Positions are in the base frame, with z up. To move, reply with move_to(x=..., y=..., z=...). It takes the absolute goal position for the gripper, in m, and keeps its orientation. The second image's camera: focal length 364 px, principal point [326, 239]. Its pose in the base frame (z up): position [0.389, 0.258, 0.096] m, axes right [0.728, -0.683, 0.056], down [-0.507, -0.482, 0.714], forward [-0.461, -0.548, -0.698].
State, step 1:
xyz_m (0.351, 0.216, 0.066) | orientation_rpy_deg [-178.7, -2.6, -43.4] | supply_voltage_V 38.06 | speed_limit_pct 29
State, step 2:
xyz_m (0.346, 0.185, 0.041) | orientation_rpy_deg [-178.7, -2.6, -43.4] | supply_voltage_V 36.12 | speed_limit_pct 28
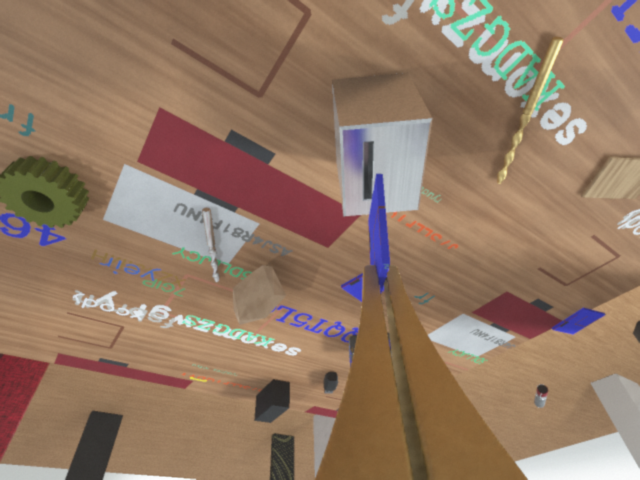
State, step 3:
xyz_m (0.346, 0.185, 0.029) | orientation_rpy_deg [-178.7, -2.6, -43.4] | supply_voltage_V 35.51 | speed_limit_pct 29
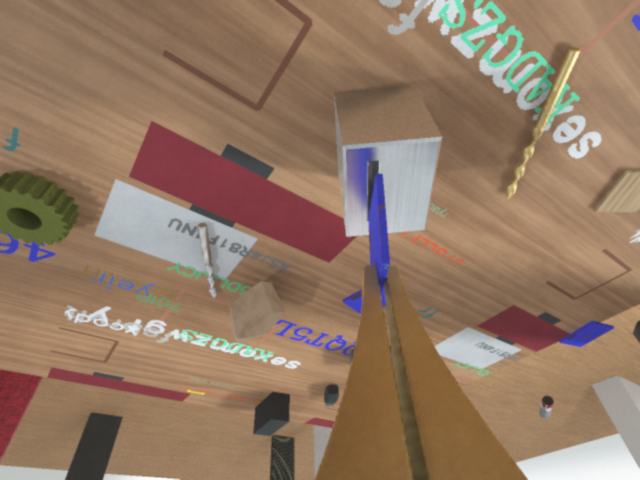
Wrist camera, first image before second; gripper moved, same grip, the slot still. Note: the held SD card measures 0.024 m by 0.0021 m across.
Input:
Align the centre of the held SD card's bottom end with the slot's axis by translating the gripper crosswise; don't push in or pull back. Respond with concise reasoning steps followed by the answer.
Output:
Now at (0.346, 0.185, 0.029)
Move by (-0.001, -0.001, 0.000)
x: 0.346 - 0.001 = 0.345
y: 0.185 - 0.001 = 0.184
z: 0.029 + 0.000 = 0.029
So: move_to(x=0.345, y=0.184, z=0.029)

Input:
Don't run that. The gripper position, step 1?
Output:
(0.351, 0.216, 0.066)

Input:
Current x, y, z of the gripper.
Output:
(0.346, 0.185, 0.029)
